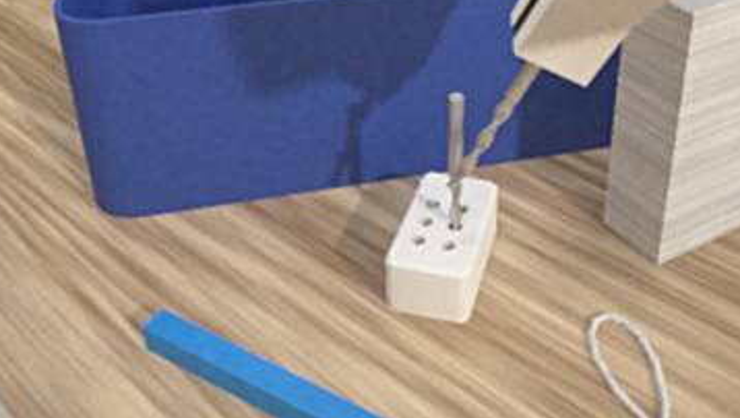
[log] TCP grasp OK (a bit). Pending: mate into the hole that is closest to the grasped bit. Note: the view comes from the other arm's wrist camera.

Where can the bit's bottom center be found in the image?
(452, 187)
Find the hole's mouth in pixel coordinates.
(448, 245)
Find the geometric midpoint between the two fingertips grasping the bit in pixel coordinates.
(547, 49)
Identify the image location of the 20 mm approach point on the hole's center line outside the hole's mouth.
(448, 190)
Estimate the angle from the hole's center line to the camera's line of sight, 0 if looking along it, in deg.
50
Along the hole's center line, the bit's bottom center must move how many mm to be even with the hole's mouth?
22.8 mm
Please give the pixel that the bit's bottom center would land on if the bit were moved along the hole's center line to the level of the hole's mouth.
(451, 250)
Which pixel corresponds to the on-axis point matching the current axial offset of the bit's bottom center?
(448, 182)
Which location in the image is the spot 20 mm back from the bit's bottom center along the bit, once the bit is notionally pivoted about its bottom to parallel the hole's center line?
(452, 127)
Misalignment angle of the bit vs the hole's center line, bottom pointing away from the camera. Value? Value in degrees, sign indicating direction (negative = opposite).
4
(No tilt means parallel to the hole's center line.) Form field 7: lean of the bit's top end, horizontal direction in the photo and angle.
Right, 27°
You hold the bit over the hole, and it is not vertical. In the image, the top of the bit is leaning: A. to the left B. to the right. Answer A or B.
B
